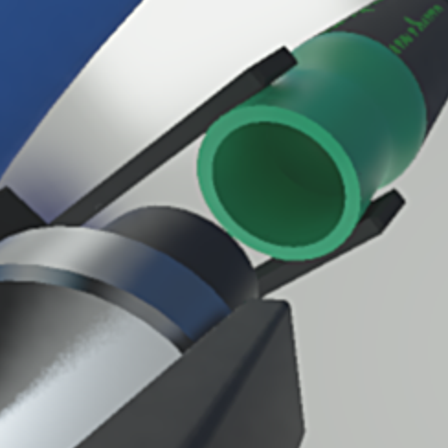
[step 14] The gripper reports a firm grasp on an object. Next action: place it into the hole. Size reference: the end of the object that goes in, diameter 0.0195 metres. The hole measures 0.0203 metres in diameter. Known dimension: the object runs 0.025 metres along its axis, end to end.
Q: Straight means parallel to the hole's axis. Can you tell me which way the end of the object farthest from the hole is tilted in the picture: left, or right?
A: Right
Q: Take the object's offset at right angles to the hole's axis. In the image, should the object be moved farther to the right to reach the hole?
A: Yes
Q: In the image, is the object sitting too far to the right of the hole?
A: No
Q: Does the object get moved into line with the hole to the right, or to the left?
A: right
